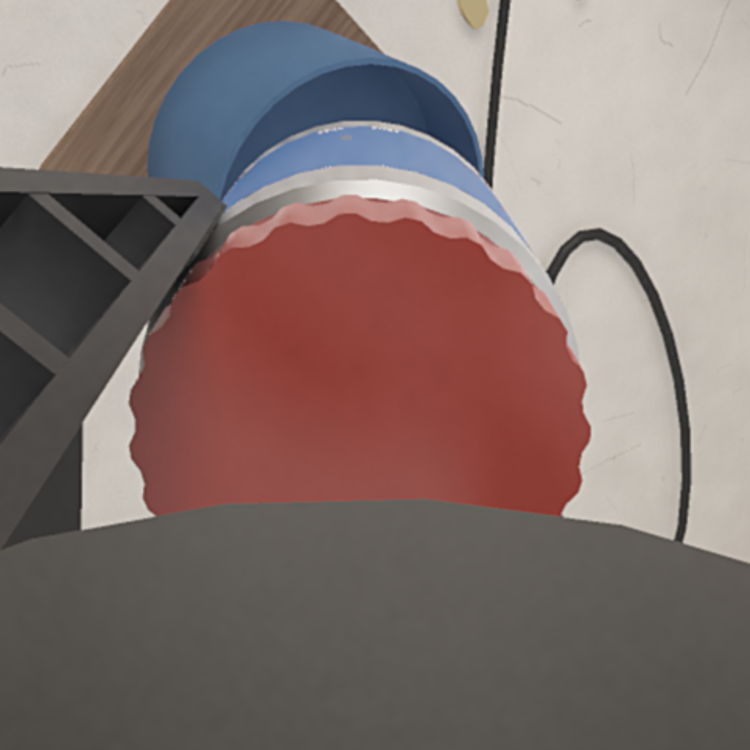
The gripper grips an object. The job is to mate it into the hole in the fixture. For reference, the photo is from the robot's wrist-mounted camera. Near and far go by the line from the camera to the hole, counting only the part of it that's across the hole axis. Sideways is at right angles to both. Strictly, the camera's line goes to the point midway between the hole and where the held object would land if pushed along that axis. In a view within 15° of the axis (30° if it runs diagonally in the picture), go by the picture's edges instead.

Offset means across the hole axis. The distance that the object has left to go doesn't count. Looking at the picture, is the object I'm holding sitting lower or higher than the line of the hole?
lower
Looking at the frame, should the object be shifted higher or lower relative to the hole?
Higher
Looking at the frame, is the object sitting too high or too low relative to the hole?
Too low
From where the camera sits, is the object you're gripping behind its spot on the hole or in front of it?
In front
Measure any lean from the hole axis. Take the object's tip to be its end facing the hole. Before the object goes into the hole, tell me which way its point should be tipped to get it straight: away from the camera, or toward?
Toward
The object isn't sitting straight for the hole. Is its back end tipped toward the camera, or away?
Toward
